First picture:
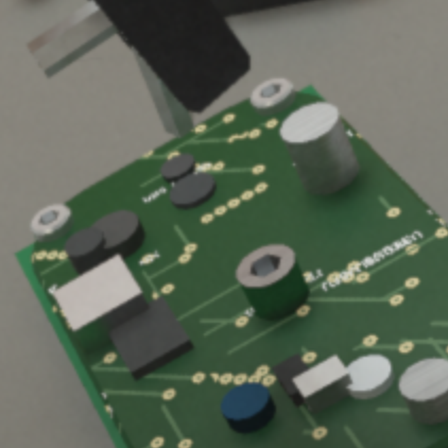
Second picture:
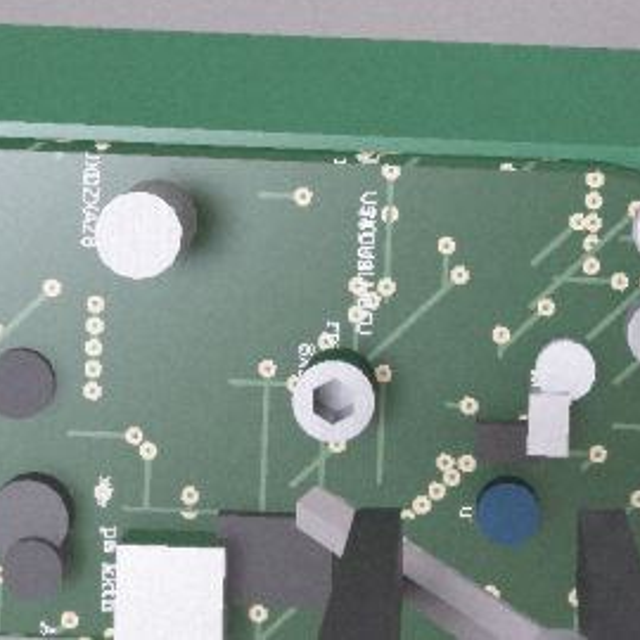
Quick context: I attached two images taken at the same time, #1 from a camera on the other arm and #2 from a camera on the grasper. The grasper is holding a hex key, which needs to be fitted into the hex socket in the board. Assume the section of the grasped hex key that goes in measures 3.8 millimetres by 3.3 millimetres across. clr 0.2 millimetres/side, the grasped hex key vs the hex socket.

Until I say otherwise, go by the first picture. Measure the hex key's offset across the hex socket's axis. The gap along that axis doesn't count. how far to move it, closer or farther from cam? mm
farther, 1 mm
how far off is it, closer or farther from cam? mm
closer, 1 mm
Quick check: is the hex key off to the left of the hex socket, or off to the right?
It's off to the left.
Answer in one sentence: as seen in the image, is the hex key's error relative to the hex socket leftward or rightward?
Its error is leftward.
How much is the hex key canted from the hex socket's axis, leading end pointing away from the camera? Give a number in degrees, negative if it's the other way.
35
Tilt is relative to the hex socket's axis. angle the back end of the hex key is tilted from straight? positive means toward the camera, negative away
+35°
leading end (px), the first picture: (180, 122)
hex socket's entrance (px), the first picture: (265, 265)
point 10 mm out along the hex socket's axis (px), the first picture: (236, 202)
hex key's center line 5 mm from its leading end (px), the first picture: (173, 104)
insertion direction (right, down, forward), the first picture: [0.42, 0.66, 0.62]
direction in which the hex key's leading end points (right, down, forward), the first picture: [0.22, 0.20, 0.95]
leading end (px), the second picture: (314, 508)
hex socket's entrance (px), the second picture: (333, 401)
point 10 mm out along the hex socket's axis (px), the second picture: (323, 433)
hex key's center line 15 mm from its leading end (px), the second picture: (423, 581)
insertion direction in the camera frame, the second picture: [0.00, -0.02, 1.00]
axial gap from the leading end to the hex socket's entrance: 23 mm
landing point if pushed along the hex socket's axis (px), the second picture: (338, 423)
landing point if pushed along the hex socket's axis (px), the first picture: (252, 276)
